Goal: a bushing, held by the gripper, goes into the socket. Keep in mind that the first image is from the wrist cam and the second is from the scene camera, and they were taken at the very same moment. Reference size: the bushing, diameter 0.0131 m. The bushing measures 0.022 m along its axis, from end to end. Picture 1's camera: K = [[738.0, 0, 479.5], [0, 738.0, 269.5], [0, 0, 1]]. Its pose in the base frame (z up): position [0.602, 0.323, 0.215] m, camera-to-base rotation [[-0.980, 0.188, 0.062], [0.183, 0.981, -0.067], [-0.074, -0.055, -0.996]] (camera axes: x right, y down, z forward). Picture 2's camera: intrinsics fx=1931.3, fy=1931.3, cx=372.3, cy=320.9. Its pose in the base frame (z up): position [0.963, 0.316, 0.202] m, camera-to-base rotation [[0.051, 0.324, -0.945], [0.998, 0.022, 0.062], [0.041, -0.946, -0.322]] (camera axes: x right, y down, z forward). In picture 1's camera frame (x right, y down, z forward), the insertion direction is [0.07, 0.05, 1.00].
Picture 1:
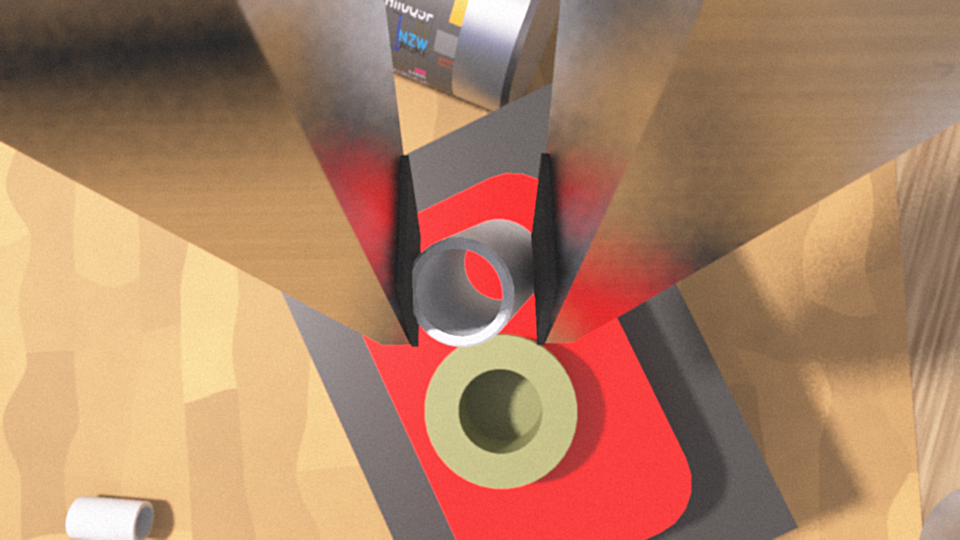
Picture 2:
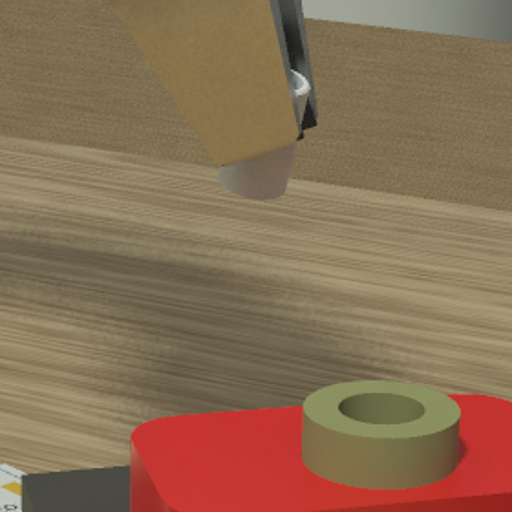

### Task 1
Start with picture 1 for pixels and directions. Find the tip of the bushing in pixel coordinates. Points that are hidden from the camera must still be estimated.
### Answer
x=499, y=264
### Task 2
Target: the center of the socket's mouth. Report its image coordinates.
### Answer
x=500, y=411
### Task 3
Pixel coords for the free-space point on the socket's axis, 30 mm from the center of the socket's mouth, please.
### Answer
x=491, y=436
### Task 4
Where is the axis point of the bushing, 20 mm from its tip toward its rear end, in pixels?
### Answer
x=463, y=289
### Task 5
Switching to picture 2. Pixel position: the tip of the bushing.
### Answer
x=252, y=182
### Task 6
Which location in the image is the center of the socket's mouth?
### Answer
x=381, y=408
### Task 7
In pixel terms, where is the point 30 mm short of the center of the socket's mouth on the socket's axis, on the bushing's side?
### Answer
x=388, y=261
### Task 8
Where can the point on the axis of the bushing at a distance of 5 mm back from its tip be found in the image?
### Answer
x=257, y=159
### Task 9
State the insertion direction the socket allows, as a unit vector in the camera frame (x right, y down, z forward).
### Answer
[-0.04, 0.95, 0.32]
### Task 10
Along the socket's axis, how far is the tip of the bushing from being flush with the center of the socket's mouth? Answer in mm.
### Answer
42.8 mm
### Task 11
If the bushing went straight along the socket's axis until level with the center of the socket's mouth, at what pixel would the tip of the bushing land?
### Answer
x=247, y=393
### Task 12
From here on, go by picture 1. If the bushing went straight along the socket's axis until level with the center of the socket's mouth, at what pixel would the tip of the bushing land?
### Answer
x=509, y=277
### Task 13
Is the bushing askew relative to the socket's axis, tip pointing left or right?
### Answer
Right
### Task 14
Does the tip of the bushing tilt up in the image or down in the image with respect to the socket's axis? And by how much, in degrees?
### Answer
Up, 12°
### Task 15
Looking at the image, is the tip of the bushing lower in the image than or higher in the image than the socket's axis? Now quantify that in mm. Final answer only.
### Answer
Higher, 27.0 mm
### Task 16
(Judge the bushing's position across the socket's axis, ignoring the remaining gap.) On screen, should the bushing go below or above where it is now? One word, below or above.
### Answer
below
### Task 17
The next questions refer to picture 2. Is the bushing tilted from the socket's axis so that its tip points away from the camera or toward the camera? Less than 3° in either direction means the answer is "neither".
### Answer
Away
